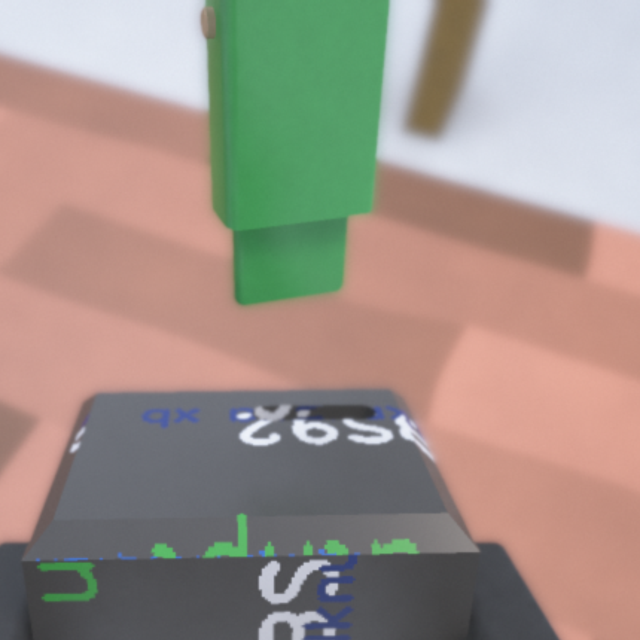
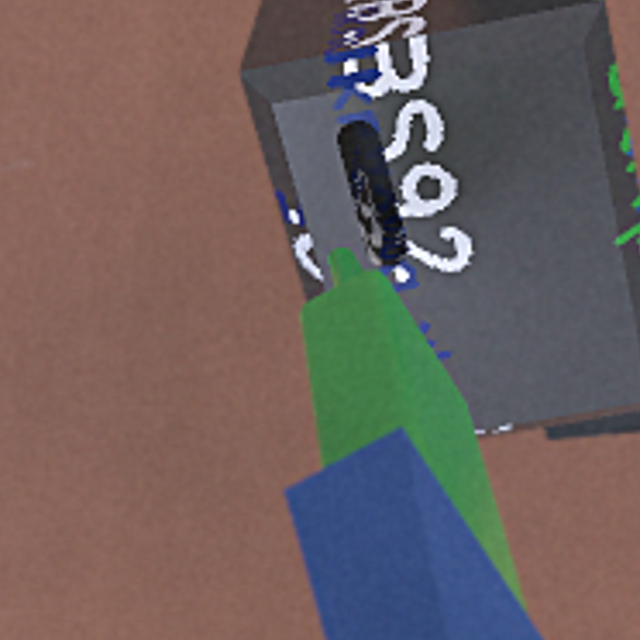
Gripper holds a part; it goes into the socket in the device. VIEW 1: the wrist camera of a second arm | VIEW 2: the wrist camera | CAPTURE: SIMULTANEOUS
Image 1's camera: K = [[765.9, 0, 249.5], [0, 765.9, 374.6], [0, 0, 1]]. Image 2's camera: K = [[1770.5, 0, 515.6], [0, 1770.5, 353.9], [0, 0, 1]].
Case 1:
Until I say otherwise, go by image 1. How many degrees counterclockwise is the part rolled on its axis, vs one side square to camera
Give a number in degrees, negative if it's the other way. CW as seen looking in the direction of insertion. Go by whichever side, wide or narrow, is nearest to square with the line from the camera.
20.6
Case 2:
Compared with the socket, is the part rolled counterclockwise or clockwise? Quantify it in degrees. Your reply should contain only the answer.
Counterclockwise, 15.6°
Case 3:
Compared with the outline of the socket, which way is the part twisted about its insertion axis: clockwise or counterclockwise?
It's twisted counterclockwise.
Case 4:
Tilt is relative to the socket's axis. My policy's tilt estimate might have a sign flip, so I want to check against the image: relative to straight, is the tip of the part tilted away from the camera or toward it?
The tip is tilted away from the camera.
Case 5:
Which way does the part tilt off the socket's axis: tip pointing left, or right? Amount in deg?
Left, 0.4°
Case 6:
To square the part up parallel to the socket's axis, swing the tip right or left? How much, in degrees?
Right, 0.4°
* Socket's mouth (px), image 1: (314, 412)
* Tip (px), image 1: (289, 295)
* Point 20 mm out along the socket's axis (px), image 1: (323, 181)
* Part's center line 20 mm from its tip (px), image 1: (296, 31)
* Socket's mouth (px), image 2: (373, 195)
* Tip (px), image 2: (372, 305)
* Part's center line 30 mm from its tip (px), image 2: (436, 593)
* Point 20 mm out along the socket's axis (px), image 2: (355, 346)
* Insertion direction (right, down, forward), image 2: [-0.02, -0.51, 0.86]
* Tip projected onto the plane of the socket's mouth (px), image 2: (380, 227)
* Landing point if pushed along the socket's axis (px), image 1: (286, 412)
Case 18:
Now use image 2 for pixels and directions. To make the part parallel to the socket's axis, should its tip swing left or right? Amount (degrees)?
Right, 8.6°
